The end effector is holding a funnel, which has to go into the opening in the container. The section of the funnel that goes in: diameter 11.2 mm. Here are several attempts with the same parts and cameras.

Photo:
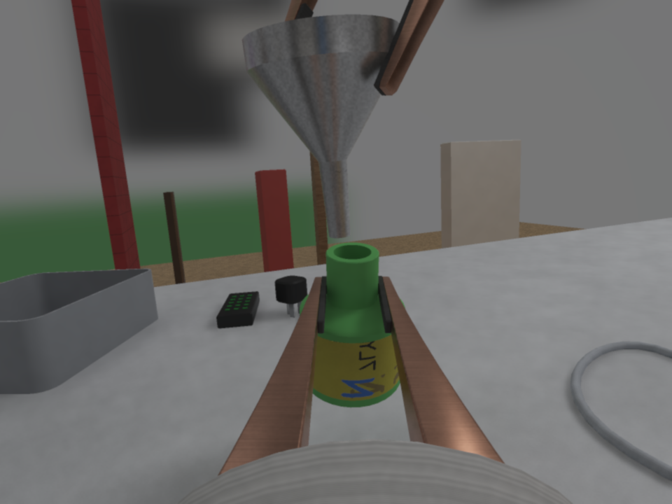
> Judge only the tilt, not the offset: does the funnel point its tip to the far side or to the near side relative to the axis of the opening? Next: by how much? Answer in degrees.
5° to the near side

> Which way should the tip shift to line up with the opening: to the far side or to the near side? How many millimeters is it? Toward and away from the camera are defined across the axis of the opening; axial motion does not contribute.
5.9 mm to the far side

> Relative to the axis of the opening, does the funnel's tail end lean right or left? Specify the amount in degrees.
5° left

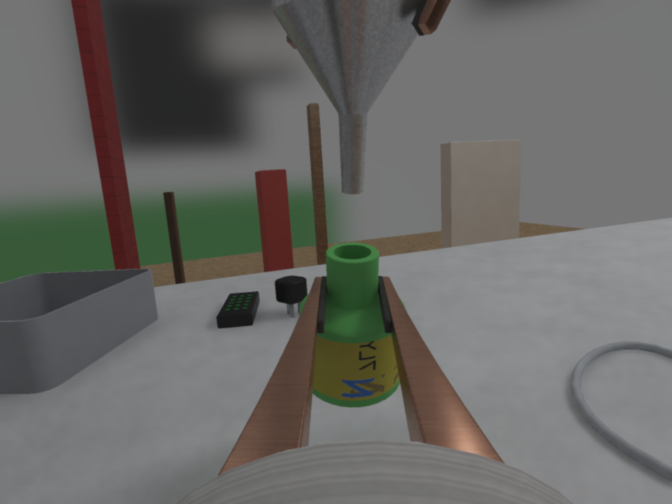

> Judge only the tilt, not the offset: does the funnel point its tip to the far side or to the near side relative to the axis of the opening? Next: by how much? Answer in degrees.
0°

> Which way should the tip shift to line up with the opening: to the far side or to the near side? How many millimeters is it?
0.0 mm

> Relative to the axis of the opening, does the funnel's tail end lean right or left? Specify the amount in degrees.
0°

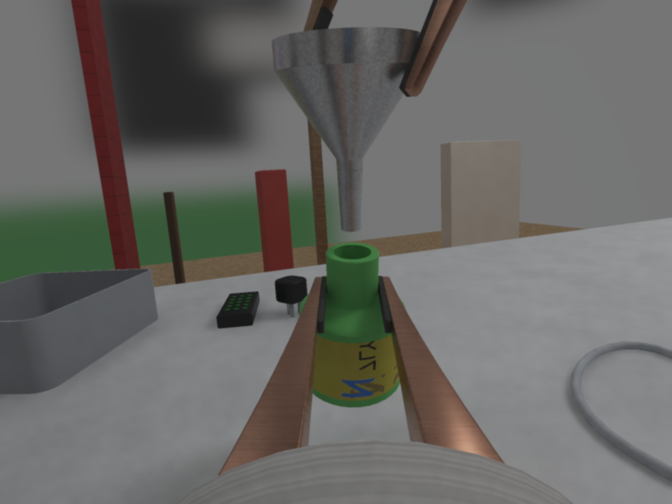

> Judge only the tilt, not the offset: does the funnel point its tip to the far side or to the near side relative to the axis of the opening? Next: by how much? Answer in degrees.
2° to the near side

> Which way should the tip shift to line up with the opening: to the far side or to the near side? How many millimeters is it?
5.2 mm to the near side

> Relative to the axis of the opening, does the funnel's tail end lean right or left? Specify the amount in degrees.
1° left

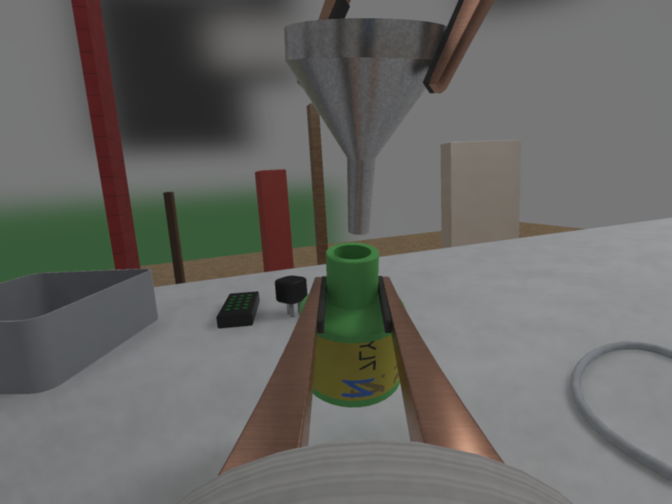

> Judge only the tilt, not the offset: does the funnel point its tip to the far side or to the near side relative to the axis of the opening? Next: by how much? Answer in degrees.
0°

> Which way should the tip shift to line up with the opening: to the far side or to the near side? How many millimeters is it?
3.3 mm to the far side

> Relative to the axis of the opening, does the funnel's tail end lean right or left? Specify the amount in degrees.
1° right

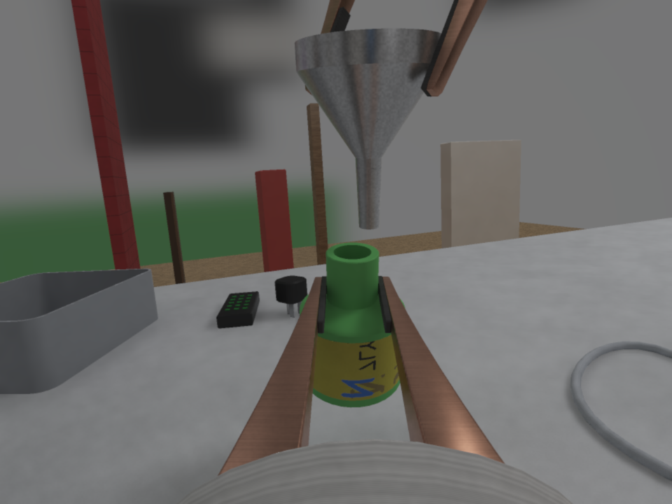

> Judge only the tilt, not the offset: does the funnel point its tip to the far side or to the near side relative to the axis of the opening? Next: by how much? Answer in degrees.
2° to the near side

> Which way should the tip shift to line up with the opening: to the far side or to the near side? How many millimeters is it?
8.9 mm to the near side

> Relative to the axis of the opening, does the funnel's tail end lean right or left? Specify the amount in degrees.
1° left

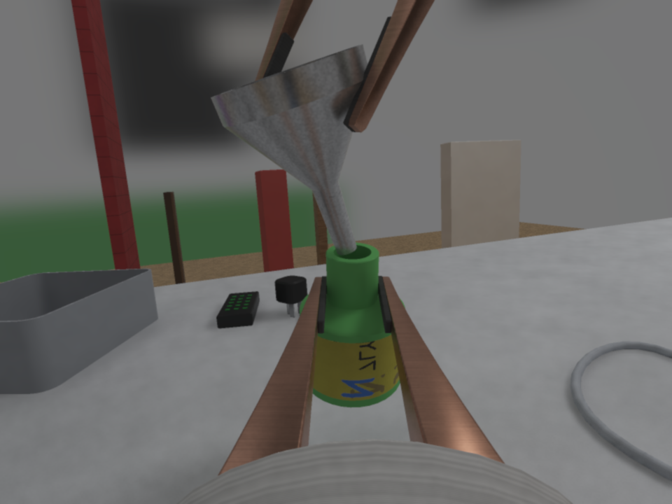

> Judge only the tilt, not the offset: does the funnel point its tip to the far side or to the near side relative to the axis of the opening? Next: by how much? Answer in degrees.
5° to the far side

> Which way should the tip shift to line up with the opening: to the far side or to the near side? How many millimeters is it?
1.1 mm to the far side

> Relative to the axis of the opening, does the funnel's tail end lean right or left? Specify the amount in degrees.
17° left

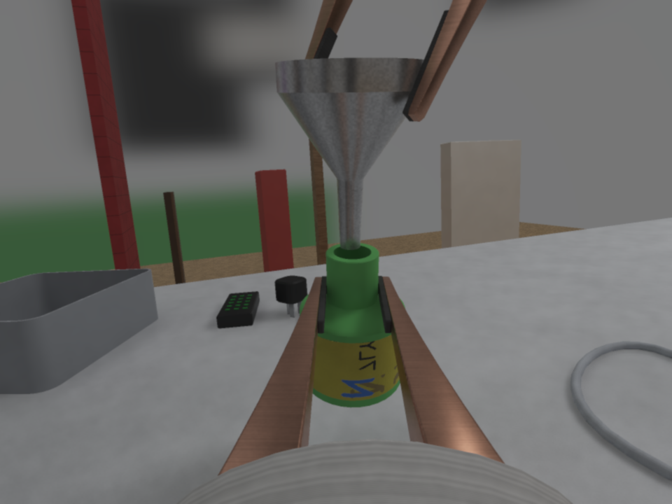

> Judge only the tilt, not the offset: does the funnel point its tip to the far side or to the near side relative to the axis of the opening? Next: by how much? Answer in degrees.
0°

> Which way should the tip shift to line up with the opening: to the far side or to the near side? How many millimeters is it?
4.2 mm to the near side

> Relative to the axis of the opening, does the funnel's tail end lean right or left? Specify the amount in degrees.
0°

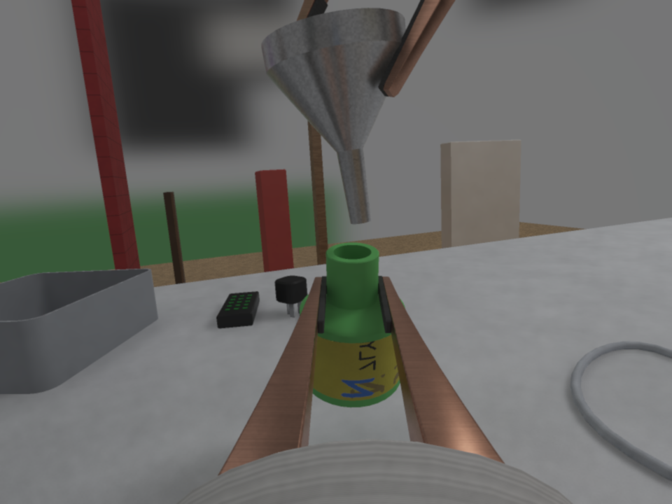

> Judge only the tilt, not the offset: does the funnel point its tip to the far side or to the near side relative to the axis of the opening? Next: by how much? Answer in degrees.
8° to the near side

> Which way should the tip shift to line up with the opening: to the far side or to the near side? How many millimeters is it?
3.9 mm to the near side

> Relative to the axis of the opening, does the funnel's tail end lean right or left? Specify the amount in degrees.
9° left
